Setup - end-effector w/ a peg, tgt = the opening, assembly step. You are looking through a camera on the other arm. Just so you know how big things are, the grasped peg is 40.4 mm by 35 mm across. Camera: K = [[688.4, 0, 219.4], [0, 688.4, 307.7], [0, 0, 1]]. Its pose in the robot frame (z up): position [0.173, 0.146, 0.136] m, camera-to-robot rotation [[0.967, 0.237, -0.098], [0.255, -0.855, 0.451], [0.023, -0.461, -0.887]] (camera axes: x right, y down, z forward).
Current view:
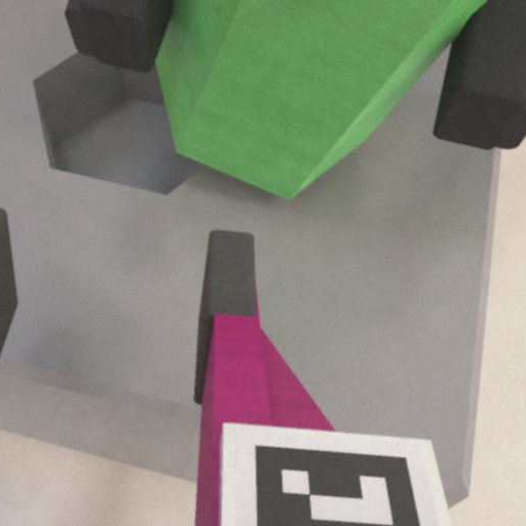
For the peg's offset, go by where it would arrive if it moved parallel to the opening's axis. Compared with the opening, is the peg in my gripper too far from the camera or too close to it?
It's too close to the camera.
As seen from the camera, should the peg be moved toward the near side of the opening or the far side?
far
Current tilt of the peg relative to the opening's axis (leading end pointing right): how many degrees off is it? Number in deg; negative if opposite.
-15
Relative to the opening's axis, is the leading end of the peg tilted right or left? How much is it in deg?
left, 15°
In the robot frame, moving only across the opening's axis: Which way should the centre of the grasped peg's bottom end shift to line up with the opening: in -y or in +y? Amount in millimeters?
-y, 0.8 mm
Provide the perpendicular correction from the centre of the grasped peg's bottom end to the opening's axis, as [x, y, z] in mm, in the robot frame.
[-22.3, -0.8, 0.0]
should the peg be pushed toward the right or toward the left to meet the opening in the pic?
toward the left
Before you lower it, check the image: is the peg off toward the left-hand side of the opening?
No
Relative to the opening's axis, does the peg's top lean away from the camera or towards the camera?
towards
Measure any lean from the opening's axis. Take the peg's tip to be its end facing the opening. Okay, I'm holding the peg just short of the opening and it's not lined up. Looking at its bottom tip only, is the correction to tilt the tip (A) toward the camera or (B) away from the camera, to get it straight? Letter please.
A
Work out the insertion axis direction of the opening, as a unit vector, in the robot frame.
[0.00, 0.00, -1.00]
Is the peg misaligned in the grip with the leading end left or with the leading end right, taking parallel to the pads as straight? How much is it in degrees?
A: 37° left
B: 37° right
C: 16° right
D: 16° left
D
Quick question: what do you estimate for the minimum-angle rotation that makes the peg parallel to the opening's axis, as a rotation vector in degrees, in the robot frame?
[-5, -17, 0]
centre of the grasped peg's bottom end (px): [260, 95]
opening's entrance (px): [140, 104]
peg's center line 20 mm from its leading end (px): [305, 15]
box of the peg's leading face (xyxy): [155, 4, 359, 194]
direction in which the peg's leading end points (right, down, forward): [-0.28, 0.31, 0.91]
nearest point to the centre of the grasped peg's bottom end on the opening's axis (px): [137, 72]
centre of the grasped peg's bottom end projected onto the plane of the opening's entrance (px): [257, 126]
